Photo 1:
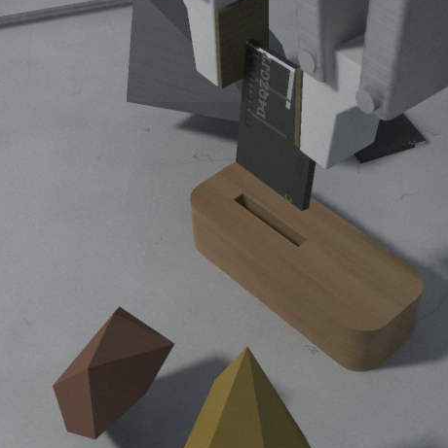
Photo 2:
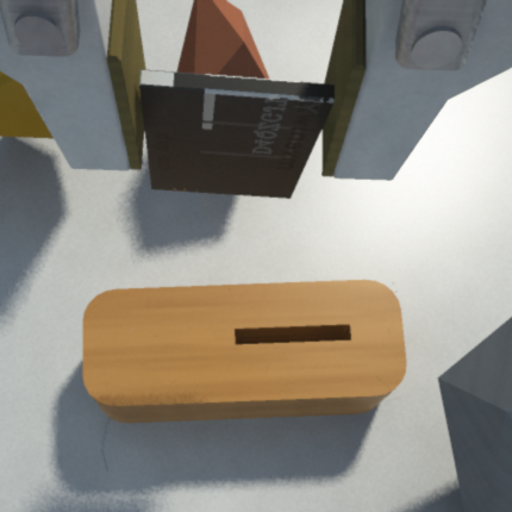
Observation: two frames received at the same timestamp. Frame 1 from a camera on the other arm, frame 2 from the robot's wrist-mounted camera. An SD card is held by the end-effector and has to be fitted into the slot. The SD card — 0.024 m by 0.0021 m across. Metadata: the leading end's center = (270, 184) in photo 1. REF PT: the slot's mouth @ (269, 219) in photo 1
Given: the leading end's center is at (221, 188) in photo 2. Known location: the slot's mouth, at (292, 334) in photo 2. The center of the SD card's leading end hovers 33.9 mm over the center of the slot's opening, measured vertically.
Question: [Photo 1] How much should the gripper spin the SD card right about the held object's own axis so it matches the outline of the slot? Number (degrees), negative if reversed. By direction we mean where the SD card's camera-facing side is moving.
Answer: 5
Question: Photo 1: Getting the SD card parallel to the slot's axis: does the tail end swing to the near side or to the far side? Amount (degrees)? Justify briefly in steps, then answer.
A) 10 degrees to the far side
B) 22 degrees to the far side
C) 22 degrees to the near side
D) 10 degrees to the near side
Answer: If it were straight, the SD card would be seen about 46° from end-on
It's seen about 56° from end-on
Its tail end leans 56 - 46 = 10° to the far side, so its leading end points to the near side
So: D
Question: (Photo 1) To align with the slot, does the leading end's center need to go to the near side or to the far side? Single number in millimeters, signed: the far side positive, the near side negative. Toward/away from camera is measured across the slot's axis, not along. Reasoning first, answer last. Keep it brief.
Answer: Photo 1: leading end at (270, 184), slot at (269, 219)
Photo 2: leading end at (221, 188), slot at (292, 334)
Let g be the gap along the axis, d the offset away from photo 1's camera, and s the offset to the right in photo 1
s ≈ 0.3 mm
In photo 1 it looks 8.1 mm out along the axis: 0.69 g + 0.72 d = 8.1
In photo 2 it looks -19.8 mm across the axis (right is positive): 0.92 d - 0.39 s = -19.8
Solving: g = 34.1 mm, d = -21.4 mm
So: 21.4
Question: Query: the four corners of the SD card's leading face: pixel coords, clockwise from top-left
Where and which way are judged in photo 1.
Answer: (235, 162), (242, 159), (308, 209), (301, 212)
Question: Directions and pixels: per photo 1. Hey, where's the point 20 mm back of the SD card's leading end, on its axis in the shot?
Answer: (279, 110)
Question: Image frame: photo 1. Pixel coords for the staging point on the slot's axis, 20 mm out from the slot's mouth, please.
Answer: (269, 166)
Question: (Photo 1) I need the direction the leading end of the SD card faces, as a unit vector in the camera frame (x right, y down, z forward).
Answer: [-0.08, 0.80, 0.60]
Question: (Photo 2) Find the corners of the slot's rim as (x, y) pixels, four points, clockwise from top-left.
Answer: (234, 328), (350, 324), (351, 340), (235, 344)
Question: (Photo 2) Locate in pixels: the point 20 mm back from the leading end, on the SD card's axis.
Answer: (230, 132)
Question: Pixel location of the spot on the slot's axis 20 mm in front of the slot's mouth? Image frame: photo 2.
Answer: (305, 298)
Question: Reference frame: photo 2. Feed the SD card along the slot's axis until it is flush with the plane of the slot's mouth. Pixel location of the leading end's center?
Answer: (220, 274)
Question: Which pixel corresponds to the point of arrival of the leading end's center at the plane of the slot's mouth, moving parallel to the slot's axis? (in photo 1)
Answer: (270, 278)
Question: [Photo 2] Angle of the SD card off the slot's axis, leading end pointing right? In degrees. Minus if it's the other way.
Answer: -5
